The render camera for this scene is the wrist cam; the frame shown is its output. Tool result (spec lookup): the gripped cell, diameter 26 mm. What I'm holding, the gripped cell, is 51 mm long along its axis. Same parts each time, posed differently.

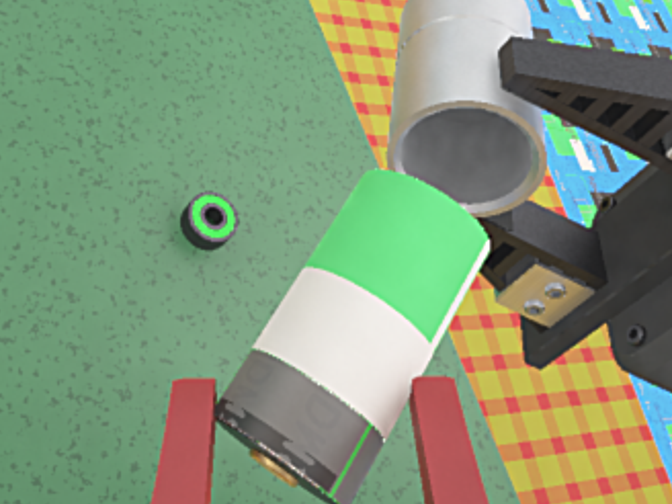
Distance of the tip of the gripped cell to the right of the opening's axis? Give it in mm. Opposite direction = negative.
-7.5
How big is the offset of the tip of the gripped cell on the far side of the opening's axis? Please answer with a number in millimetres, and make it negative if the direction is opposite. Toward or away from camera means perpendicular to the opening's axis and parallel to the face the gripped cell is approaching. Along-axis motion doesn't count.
-8.7

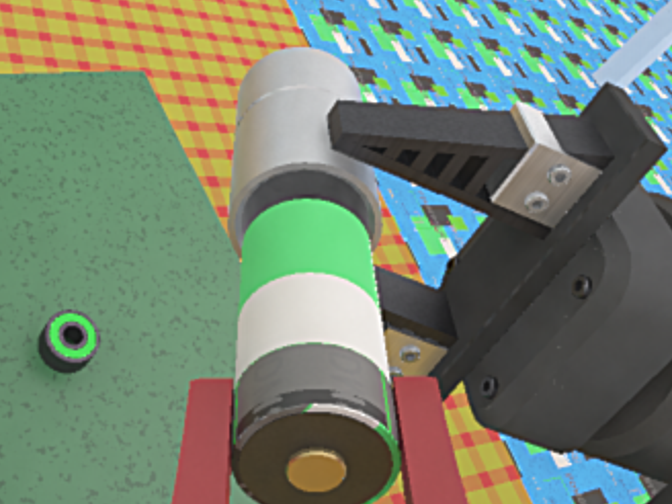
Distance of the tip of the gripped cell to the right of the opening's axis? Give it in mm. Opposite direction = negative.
0.0
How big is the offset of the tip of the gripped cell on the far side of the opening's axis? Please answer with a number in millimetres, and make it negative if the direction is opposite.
0.0

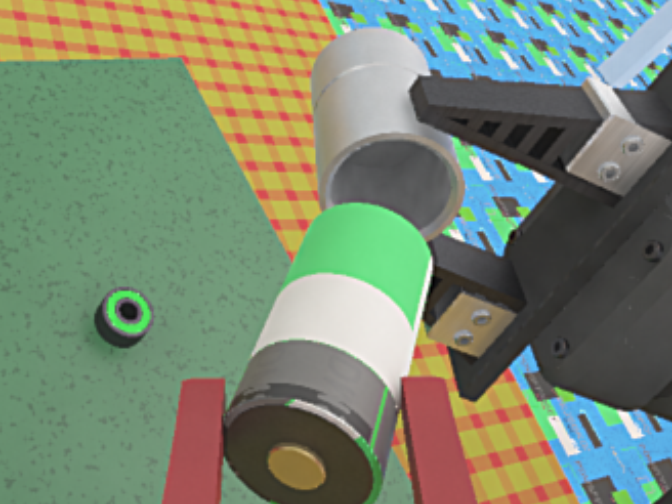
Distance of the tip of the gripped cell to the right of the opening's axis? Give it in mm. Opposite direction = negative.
-7.1
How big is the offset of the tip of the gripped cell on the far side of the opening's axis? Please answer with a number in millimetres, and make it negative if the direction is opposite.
-2.1

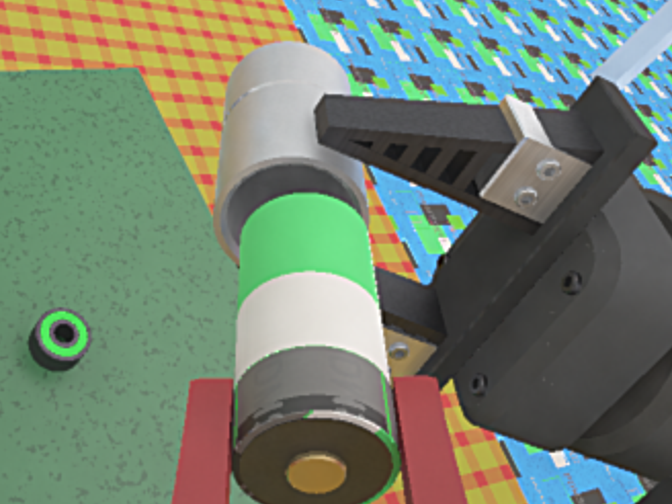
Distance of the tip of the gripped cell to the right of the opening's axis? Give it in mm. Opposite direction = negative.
+2.6
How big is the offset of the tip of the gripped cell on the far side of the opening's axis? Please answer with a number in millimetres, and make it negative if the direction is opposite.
+0.5

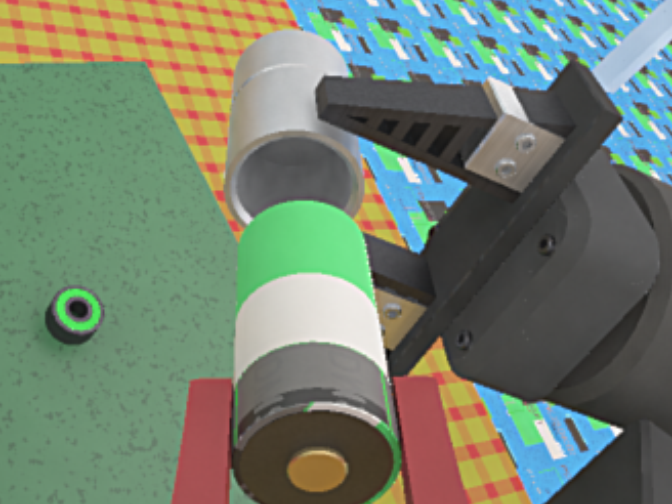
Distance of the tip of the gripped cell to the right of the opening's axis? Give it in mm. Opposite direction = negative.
+1.1
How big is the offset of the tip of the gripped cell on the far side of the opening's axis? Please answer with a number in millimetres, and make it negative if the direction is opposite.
-3.1

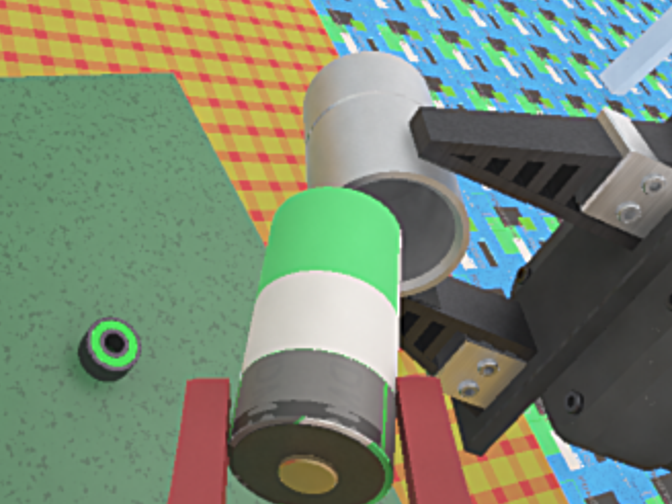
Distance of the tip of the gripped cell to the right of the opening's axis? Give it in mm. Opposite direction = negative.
-10.7
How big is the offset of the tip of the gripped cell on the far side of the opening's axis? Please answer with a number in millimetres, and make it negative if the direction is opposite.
-4.4
